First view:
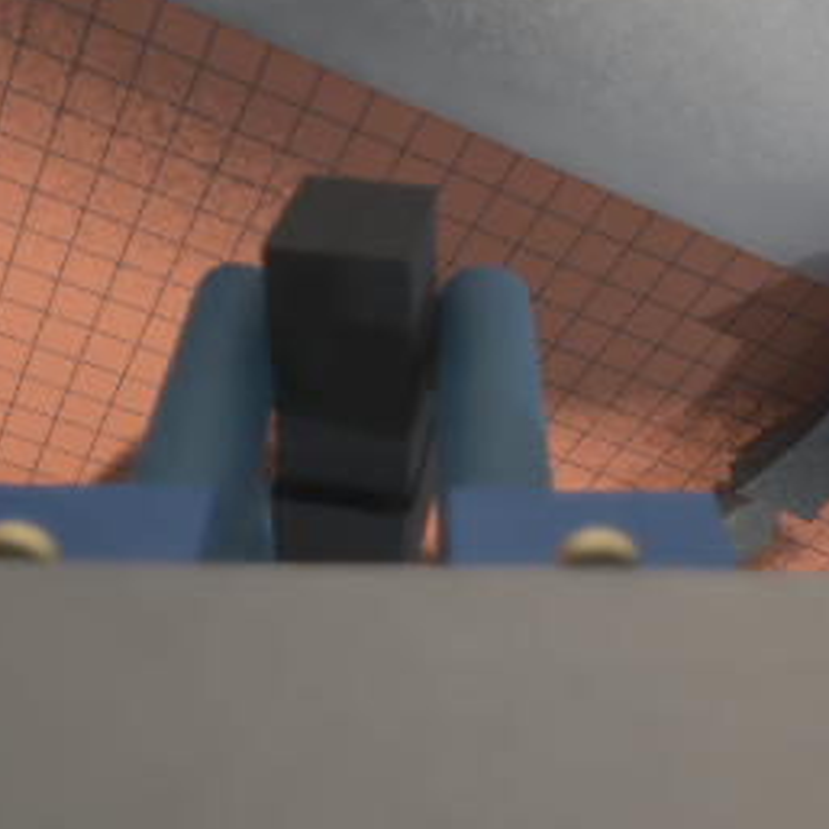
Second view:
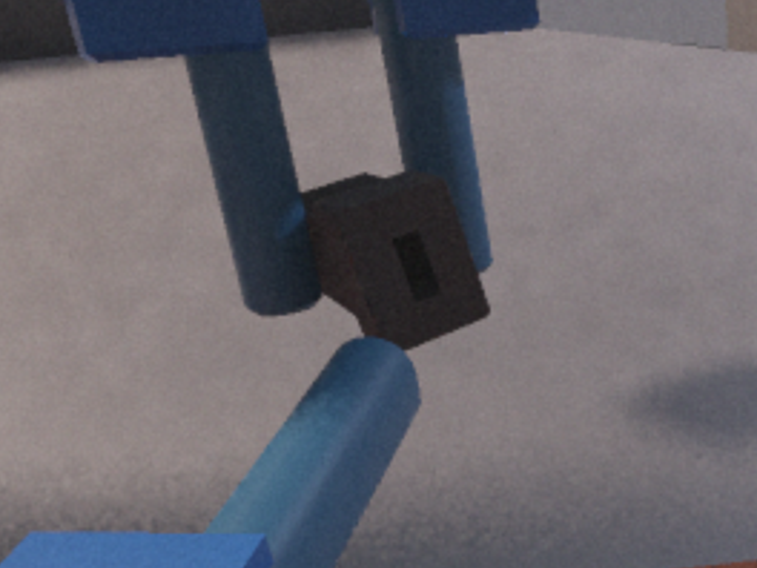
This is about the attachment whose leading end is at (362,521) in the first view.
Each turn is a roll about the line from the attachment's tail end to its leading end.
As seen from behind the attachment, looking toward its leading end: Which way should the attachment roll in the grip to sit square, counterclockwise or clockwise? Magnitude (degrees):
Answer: counterclockwise, 10°
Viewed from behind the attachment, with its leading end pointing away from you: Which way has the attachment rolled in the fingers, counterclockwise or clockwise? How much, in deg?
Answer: clockwise, 10°
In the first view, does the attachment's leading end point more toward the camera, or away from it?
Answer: away
